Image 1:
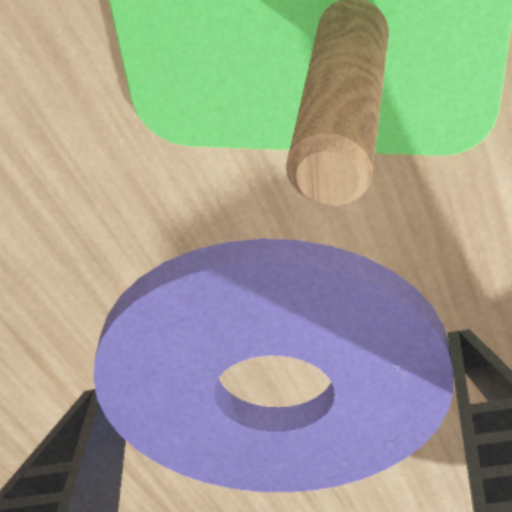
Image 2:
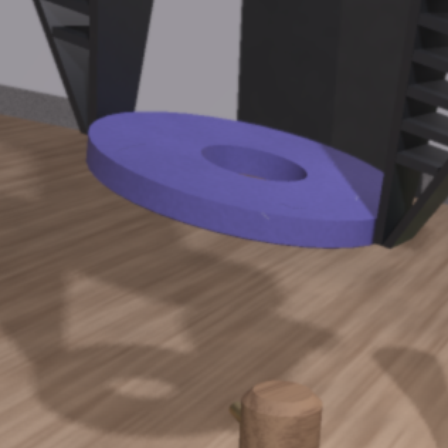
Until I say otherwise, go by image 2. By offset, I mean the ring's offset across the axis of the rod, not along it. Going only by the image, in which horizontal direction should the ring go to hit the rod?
Rightward
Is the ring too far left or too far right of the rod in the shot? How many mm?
Left, 7.3 mm
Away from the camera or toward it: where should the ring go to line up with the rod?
Away from it
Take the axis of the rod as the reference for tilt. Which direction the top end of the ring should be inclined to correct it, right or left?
It should be inclined to the left.
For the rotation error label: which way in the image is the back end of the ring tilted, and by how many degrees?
Right, 6°
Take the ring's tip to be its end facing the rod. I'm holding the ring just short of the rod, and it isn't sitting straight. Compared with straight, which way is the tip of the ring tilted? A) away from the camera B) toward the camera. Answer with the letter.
A
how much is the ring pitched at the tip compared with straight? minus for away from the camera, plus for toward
-4°
